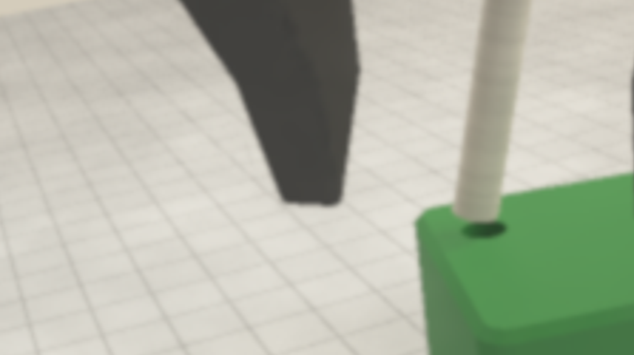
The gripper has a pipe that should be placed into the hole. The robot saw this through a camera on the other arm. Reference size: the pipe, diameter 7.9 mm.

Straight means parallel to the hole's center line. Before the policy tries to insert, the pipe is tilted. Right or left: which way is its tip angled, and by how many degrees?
Left, 12 degrees
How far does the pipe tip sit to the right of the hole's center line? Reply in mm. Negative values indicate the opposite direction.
-1.3
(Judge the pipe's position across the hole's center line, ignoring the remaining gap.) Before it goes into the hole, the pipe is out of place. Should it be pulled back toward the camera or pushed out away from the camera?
Pushed out
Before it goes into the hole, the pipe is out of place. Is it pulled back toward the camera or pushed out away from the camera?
Pulled back
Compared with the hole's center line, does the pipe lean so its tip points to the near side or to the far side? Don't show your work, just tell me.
Far side
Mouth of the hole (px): (484, 229)
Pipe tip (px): (475, 211)
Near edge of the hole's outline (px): (485, 238)
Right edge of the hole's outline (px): (507, 227)
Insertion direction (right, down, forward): [0.09, 0.95, 0.29]
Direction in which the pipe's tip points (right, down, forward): [-0.12, 0.92, 0.37]
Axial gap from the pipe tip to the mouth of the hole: 4.5 mm
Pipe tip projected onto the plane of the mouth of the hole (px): (477, 234)
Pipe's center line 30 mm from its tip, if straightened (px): (460, 43)
